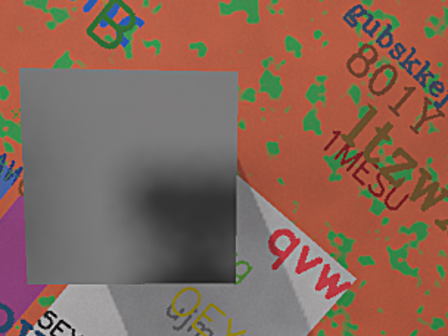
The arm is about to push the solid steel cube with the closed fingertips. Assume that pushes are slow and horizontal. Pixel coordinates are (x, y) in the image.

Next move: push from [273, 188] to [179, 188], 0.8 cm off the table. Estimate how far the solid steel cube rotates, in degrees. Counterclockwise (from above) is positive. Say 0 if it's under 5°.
0
